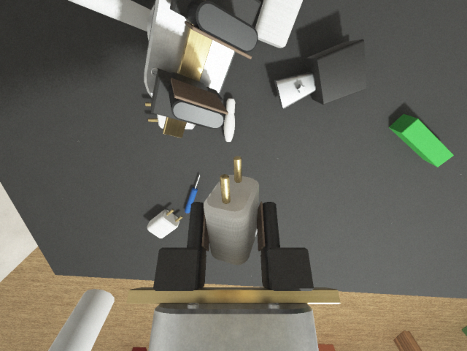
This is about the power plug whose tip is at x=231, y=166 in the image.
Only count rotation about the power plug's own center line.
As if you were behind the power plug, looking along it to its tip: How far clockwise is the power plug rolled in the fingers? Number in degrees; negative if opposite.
-20

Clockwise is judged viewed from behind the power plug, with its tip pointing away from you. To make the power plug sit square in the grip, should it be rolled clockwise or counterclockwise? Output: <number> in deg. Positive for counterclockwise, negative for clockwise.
-20
